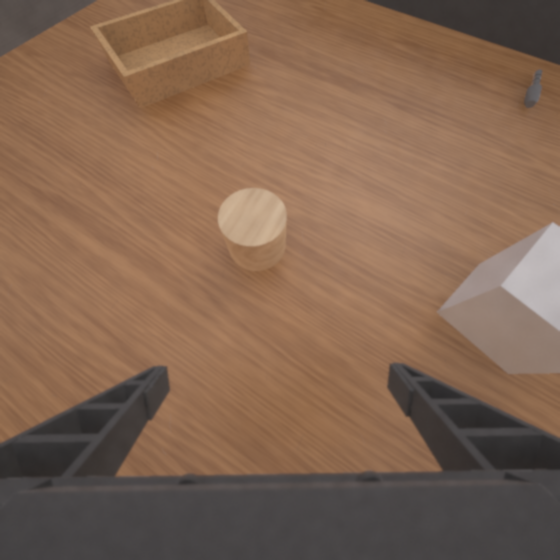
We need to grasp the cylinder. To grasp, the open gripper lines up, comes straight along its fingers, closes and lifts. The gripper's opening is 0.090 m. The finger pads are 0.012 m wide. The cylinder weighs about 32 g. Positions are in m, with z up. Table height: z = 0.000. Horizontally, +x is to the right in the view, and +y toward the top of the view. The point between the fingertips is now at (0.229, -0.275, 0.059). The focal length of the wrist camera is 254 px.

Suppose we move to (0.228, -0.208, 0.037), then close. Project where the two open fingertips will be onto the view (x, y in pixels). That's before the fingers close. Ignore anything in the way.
(200, 255) and (353, 254)

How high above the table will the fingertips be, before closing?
0.037 m

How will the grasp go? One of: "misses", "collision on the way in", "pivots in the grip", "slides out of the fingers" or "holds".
misses

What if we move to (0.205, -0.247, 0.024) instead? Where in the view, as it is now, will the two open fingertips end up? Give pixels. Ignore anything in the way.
(159, 325) and (314, 324)

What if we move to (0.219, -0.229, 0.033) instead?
(182, 291) and (340, 289)

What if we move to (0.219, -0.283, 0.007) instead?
(186, 392) and (339, 390)

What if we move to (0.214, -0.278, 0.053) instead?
(140, 385) and (349, 382)

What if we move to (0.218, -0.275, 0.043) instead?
(159, 377) and (351, 375)

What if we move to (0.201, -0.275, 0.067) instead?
(88, 378) and (323, 375)

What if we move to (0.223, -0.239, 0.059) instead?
(168, 293) and (363, 291)
